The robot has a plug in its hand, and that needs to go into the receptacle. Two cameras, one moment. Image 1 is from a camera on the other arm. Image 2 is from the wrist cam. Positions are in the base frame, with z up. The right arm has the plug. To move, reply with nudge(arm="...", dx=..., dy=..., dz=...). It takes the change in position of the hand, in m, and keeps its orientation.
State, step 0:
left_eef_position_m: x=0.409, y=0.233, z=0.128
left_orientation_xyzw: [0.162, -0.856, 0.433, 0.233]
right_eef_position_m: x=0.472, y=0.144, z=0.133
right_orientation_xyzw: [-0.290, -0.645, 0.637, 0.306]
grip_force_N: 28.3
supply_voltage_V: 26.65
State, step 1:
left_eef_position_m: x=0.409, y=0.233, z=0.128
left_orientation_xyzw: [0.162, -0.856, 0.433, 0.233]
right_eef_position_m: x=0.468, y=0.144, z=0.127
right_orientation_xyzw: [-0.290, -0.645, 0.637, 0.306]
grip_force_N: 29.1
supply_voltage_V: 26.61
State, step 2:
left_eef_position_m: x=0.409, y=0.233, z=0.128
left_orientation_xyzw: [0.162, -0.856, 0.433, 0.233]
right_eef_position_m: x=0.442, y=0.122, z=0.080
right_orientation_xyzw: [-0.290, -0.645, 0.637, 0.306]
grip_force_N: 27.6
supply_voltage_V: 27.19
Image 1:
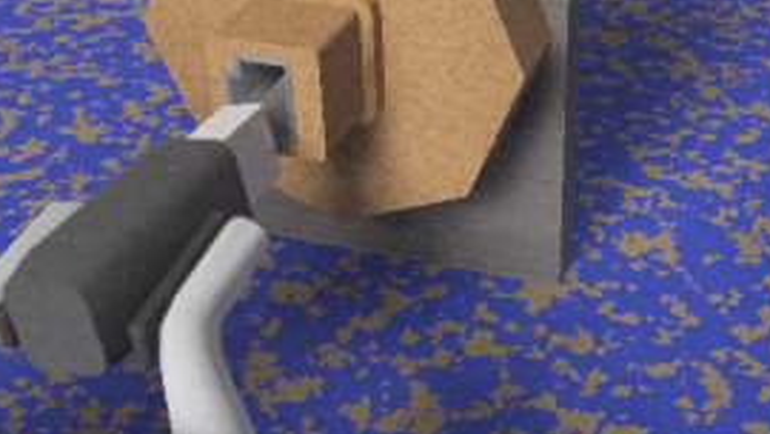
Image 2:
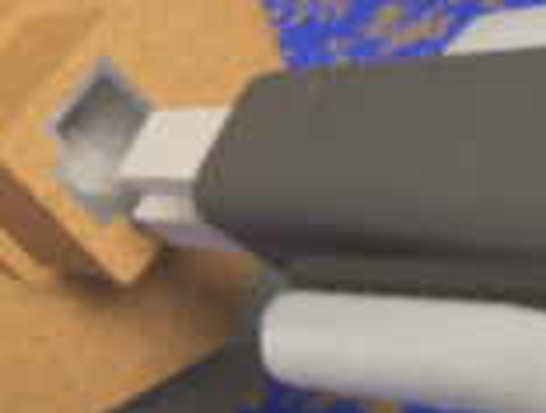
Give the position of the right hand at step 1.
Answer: x=0.468, y=0.144, z=0.127
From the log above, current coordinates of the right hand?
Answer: x=0.442, y=0.122, z=0.080
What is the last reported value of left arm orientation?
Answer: [0.162, -0.856, 0.433, 0.233]
